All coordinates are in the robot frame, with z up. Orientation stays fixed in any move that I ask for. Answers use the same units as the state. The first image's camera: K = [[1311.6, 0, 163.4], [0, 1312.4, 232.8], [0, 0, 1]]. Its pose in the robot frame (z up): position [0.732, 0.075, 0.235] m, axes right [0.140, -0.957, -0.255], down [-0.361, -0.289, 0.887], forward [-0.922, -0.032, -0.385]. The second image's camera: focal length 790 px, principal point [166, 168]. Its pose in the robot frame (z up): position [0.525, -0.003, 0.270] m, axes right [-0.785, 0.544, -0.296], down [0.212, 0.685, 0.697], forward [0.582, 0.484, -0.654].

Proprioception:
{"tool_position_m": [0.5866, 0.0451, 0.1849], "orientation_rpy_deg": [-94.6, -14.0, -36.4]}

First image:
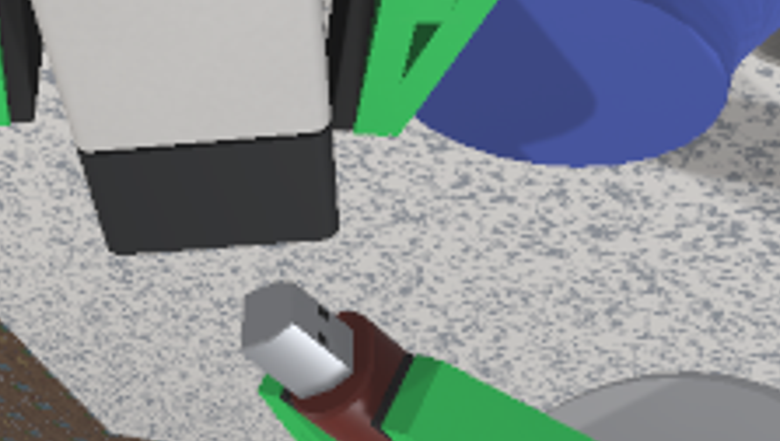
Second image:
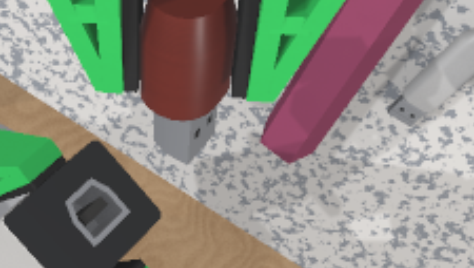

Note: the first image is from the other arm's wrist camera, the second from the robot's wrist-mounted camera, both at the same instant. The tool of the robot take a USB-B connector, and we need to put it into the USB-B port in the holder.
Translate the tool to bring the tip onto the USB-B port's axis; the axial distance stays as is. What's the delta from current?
[0.0009, 0.0004, 0.0044]

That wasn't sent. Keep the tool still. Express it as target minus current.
[0.0000, 0.0000, 0.0000]
